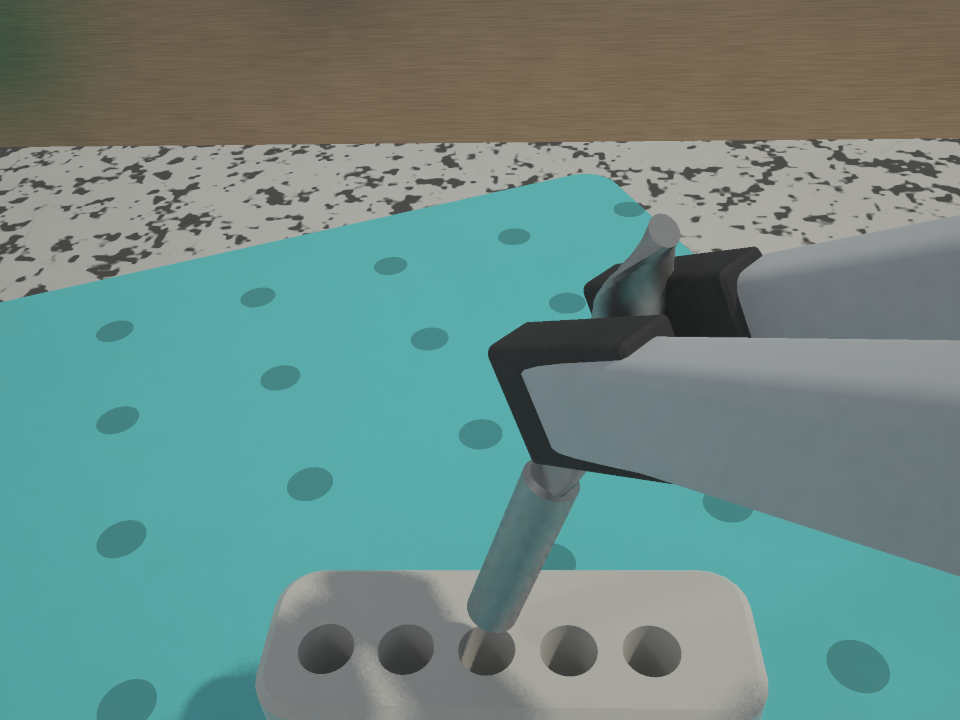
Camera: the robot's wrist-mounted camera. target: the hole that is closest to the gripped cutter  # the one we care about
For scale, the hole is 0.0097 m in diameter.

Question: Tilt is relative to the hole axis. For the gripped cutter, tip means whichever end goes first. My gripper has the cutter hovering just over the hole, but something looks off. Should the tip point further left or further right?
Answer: Further right.
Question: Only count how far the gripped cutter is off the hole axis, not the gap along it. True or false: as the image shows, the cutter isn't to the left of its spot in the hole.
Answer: True
